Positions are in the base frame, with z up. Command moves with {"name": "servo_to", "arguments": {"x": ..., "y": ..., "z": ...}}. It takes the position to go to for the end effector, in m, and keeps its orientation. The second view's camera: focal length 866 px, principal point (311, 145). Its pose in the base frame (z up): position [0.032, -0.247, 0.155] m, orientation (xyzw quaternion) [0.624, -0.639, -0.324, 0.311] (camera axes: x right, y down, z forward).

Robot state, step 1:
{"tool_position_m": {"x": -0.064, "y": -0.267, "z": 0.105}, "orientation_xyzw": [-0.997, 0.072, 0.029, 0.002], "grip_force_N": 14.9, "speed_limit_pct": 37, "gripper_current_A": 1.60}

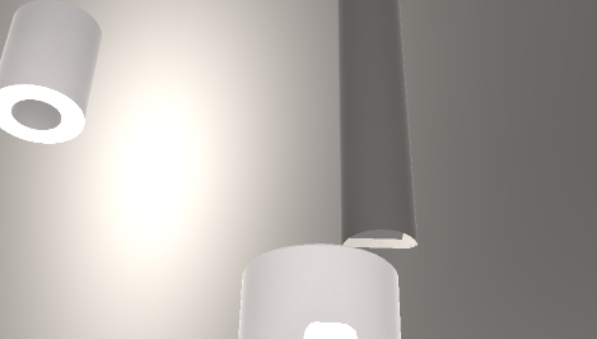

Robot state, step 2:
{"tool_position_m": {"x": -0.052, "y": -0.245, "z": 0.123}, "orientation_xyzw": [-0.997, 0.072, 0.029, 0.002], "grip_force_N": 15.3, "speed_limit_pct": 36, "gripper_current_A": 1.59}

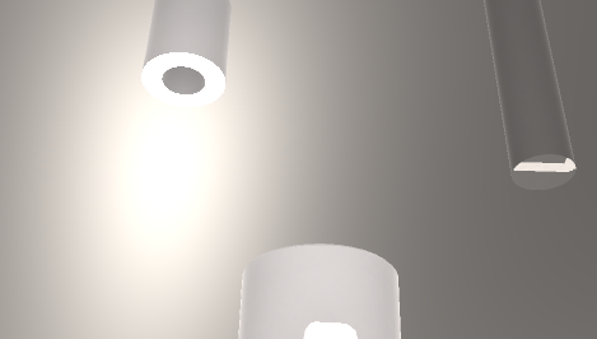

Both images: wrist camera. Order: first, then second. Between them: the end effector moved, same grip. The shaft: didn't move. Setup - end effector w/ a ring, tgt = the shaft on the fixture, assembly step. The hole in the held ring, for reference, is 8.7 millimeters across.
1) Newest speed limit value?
36%

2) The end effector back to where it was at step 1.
{"name": "servo_to", "arguments": {"x": -0.064, "y": -0.267, "z": 0.105}}

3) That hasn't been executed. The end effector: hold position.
{"name": "servo_to", "arguments": {"x": -0.052, "y": -0.245, "z": 0.123}}
